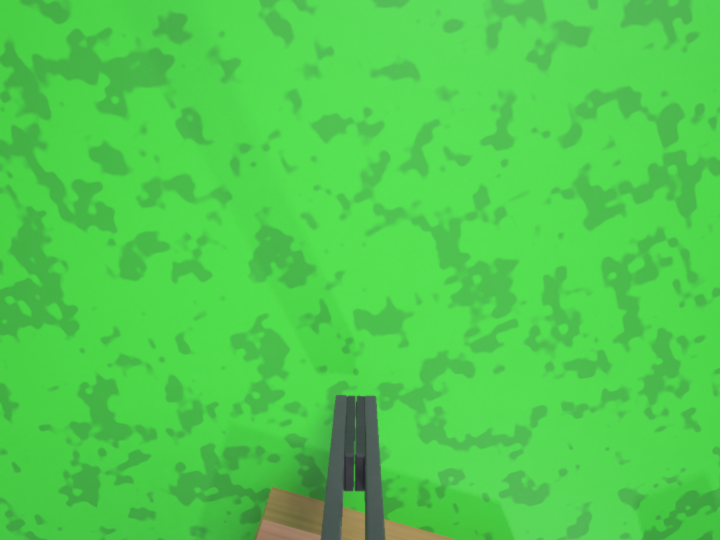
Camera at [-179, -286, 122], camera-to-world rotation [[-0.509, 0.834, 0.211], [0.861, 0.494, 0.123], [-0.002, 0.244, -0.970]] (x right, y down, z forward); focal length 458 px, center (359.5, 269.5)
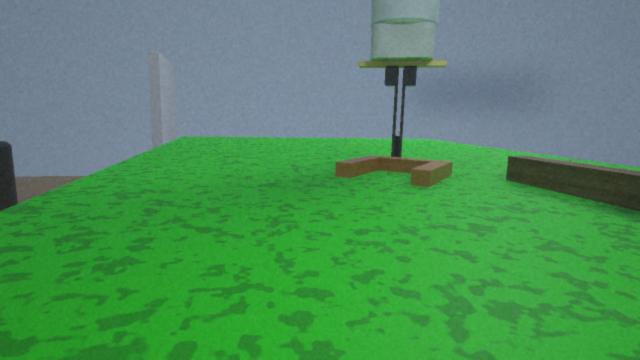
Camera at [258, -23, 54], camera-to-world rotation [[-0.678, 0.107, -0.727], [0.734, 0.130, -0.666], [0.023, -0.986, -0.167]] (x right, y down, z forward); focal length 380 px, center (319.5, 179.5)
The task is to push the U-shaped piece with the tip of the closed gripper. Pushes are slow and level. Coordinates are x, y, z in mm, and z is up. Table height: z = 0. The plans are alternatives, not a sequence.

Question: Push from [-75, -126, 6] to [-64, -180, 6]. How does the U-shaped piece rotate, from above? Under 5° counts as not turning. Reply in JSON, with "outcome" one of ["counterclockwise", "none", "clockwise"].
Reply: {"outcome": "none"}

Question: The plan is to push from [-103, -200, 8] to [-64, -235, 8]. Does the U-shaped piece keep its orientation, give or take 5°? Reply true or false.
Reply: false

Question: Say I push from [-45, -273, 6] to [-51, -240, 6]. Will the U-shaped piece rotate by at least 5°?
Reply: No

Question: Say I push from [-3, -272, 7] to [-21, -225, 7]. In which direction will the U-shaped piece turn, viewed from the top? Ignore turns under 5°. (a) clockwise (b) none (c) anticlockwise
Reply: c

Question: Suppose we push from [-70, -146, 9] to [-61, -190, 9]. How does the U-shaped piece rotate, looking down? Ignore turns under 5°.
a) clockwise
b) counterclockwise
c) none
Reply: c

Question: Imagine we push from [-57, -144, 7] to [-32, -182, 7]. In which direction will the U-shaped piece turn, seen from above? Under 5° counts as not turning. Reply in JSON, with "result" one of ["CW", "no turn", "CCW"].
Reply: {"result": "CW"}

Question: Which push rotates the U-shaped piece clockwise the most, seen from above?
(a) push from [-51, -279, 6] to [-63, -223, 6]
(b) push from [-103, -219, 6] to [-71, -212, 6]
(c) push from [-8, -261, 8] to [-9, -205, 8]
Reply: (a)

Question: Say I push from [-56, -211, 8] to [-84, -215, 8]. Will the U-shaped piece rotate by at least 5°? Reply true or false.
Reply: false

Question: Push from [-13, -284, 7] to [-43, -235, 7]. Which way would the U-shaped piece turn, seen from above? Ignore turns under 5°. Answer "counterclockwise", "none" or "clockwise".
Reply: none
